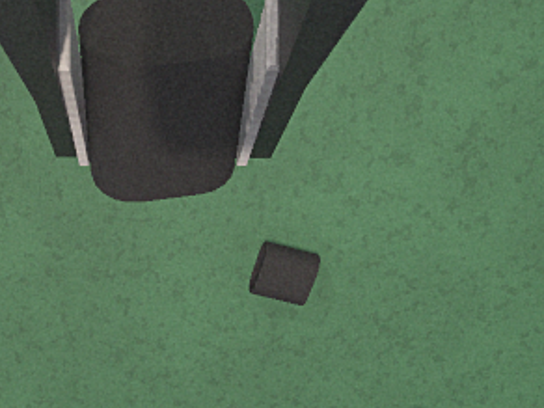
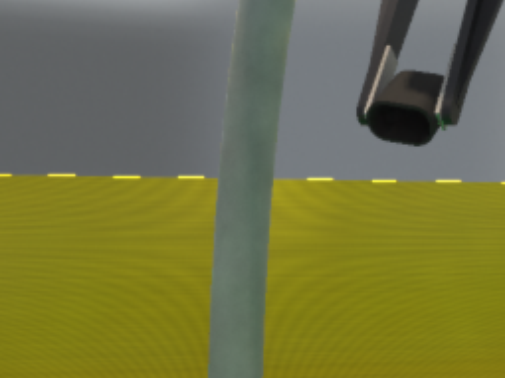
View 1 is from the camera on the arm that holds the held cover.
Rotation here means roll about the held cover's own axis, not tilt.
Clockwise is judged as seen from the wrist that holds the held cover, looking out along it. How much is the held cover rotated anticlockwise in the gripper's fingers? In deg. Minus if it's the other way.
10

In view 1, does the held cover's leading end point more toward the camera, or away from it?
away

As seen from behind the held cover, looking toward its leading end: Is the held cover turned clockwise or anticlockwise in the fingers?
anticlockwise
